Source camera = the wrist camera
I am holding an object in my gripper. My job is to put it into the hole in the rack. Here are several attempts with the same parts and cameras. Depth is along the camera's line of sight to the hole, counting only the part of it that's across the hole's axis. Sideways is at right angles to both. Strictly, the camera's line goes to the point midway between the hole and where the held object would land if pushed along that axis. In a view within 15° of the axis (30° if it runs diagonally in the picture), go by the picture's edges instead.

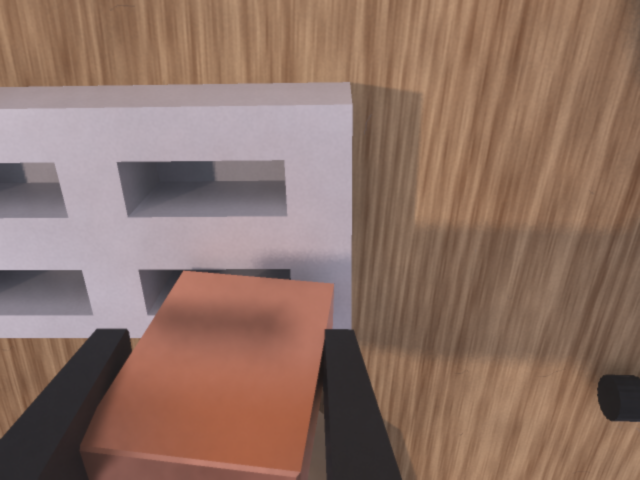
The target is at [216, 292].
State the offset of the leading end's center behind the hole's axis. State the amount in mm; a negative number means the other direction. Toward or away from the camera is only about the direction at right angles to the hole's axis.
-4.6

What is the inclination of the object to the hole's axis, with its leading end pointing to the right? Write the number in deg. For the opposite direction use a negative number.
4

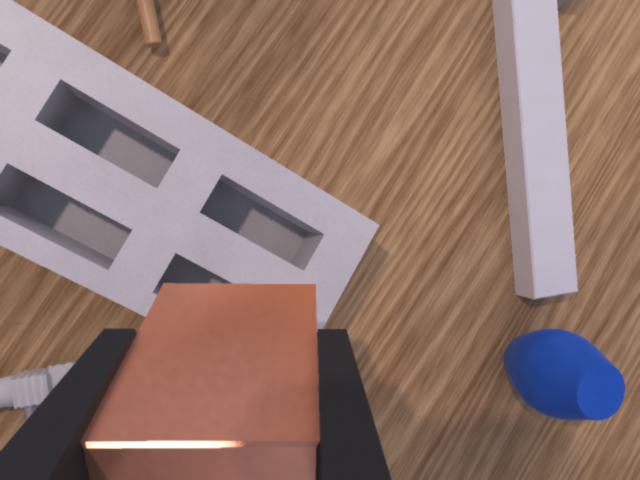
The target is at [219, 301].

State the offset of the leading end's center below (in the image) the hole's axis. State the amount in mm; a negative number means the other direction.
-4.9

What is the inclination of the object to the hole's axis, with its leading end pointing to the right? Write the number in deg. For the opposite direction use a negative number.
12

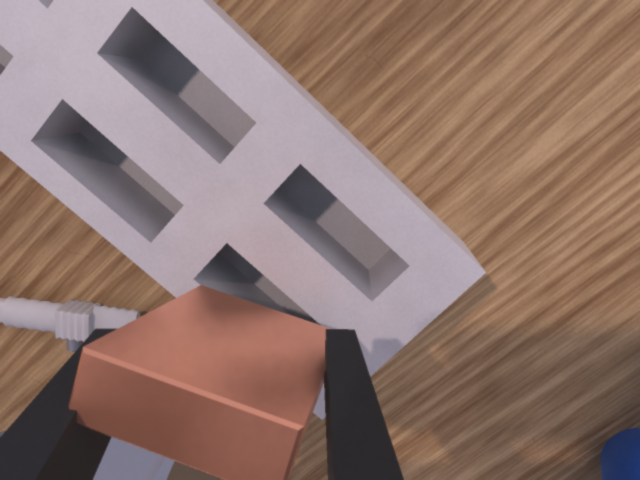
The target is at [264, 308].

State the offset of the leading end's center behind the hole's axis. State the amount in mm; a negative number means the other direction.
2.4

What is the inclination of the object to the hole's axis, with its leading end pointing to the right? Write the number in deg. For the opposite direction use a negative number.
9

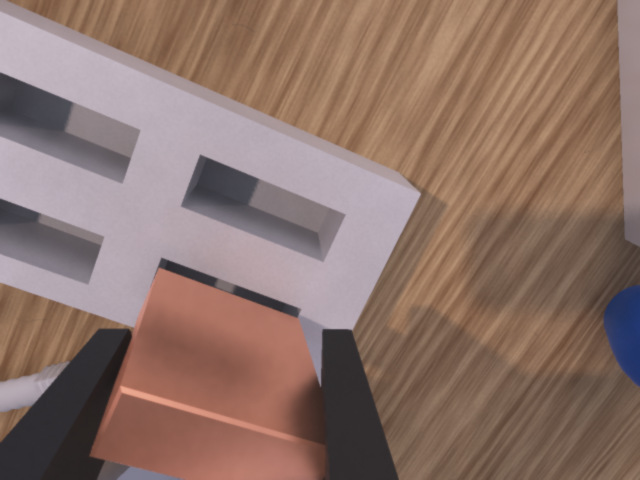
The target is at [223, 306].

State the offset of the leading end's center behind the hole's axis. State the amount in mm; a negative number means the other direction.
0.0

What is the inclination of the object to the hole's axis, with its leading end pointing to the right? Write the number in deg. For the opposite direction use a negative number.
-6

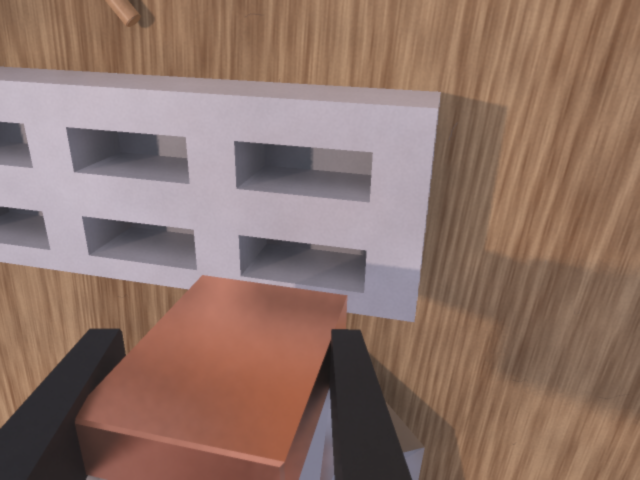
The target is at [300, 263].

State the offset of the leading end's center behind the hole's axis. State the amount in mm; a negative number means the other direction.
-0.3

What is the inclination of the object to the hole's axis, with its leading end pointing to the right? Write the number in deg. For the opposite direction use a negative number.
0

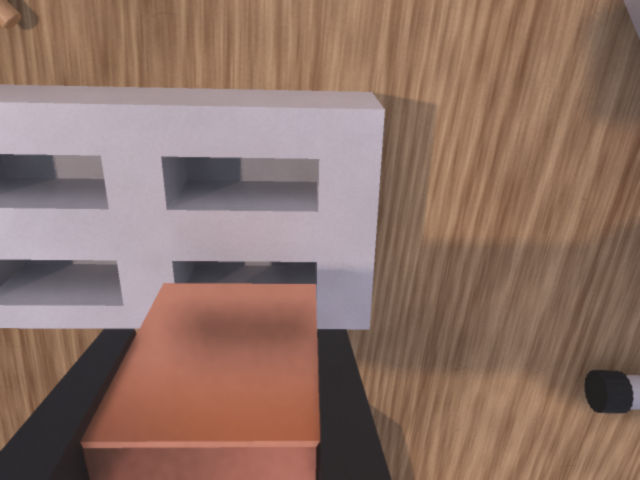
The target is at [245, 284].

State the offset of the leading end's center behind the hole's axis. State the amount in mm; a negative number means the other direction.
0.0

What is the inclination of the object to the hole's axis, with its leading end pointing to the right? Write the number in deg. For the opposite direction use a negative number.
0

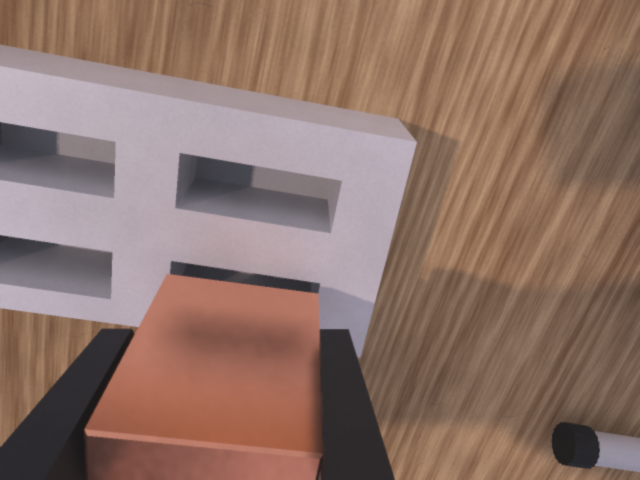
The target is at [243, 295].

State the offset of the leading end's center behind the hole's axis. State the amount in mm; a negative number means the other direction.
-0.1

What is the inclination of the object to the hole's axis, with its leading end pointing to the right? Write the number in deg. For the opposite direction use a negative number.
0

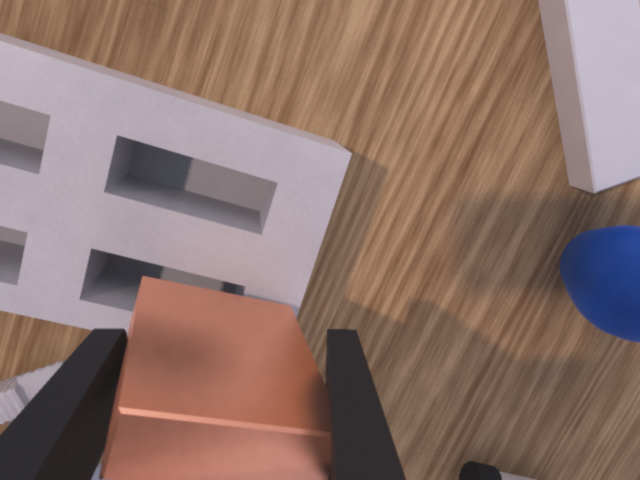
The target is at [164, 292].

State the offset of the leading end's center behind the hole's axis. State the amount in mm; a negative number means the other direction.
1.0

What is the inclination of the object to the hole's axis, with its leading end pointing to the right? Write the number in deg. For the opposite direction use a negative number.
-7
